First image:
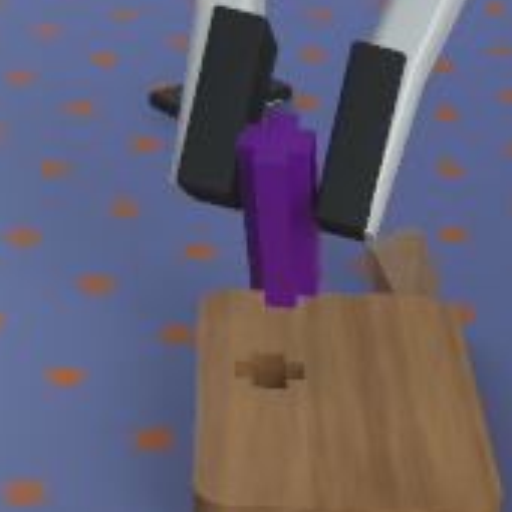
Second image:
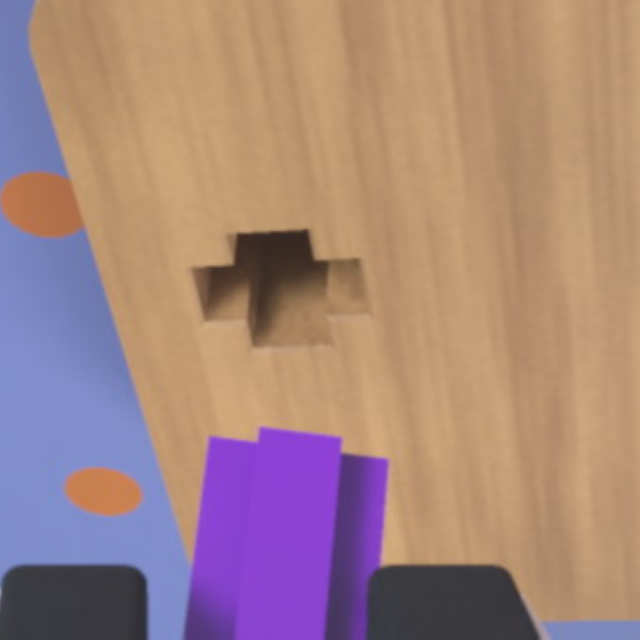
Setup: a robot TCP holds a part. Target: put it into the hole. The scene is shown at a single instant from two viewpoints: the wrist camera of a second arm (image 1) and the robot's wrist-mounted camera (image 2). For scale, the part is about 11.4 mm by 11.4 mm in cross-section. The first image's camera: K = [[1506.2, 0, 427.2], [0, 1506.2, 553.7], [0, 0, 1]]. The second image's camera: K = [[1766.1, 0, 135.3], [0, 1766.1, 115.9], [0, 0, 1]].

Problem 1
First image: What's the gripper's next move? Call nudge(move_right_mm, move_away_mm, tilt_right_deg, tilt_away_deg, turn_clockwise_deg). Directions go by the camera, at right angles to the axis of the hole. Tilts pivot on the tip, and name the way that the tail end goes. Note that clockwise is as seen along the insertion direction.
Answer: nudge(-2.3, -1.7, 5, 20, -12)
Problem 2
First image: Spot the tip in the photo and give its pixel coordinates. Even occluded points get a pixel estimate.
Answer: [286, 282]
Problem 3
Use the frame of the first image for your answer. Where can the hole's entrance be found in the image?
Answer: [269, 369]
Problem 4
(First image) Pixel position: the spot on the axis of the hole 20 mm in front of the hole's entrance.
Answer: [273, 266]
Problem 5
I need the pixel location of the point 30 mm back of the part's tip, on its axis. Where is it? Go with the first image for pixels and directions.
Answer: [276, 148]
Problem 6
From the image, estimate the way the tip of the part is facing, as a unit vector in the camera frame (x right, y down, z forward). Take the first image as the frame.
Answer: [-0.03, 0.54, 0.84]
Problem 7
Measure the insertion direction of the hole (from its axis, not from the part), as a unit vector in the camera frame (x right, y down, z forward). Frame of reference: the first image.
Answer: [-0.10, 0.79, 0.60]
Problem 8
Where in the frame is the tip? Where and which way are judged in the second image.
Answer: [296, 459]
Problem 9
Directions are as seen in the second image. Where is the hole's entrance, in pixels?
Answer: [279, 294]
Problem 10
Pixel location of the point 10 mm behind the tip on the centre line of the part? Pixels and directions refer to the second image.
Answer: [280, 615]
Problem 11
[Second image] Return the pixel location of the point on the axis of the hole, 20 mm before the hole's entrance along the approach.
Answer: [259, 524]
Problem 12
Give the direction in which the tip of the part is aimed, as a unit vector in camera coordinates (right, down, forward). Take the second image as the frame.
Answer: [0.14, -0.88, 0.46]
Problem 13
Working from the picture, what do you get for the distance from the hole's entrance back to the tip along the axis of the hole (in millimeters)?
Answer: 16.2 mm
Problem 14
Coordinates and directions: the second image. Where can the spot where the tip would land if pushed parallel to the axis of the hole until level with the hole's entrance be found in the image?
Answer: [309, 276]
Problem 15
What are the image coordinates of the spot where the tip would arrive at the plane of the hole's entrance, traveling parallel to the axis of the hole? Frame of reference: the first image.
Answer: [282, 364]
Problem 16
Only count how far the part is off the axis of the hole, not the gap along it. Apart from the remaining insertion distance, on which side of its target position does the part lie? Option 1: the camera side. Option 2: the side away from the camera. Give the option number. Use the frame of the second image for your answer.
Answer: 1
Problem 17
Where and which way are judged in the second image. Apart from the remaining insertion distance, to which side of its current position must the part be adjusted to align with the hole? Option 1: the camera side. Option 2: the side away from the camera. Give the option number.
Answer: 2
